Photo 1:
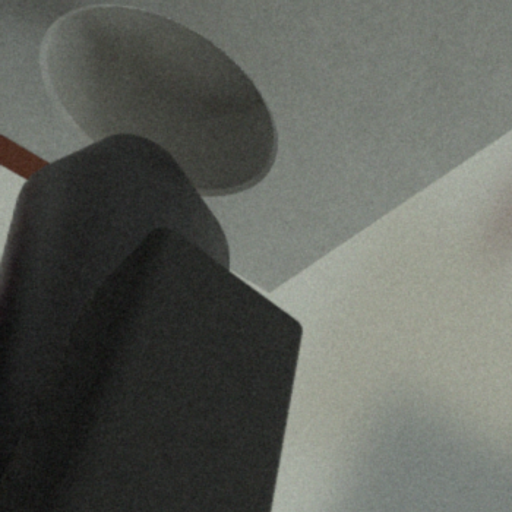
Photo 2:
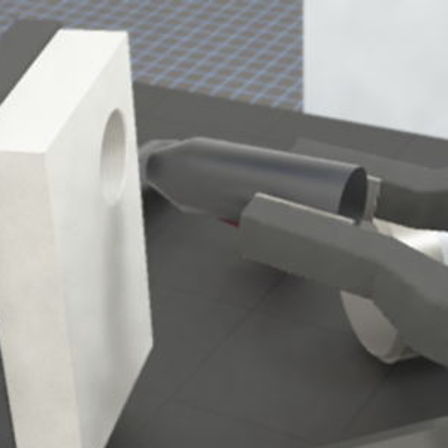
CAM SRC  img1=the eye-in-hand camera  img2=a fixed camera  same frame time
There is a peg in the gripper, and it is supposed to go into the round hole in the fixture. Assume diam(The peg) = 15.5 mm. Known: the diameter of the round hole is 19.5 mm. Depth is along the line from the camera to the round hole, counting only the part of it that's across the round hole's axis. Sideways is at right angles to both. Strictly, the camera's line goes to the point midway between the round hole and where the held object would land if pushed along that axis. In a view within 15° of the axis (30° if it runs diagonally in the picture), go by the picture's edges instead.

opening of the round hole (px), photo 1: (165, 113)
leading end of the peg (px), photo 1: (138, 172)
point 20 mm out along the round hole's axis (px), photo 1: (119, 287)
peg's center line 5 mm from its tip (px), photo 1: (133, 209)
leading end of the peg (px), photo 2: (153, 167)
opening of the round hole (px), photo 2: (114, 157)
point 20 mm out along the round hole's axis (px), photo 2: (206, 163)
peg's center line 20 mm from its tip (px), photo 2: (239, 183)
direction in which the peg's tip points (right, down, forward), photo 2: [-0.85, -0.26, 0.46]
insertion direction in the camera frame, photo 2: [-0.95, -0.12, 0.29]
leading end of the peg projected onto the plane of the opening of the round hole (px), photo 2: (113, 164)
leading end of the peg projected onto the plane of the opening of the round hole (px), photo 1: (158, 99)
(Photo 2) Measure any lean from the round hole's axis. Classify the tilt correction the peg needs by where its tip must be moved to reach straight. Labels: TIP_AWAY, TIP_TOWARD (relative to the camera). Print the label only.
TIP_TOWARD
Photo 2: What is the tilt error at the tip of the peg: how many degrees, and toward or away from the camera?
12° away from the camera
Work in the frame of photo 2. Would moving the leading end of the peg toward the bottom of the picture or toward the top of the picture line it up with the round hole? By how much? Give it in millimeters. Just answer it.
1.5 mm up
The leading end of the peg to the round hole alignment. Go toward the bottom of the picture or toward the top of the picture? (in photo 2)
up
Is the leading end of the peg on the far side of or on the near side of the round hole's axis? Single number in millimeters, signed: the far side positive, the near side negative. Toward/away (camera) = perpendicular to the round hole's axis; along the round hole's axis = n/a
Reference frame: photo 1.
-1.2
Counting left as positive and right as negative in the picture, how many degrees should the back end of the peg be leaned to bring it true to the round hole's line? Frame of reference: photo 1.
4°
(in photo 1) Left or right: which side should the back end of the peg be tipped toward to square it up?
Left
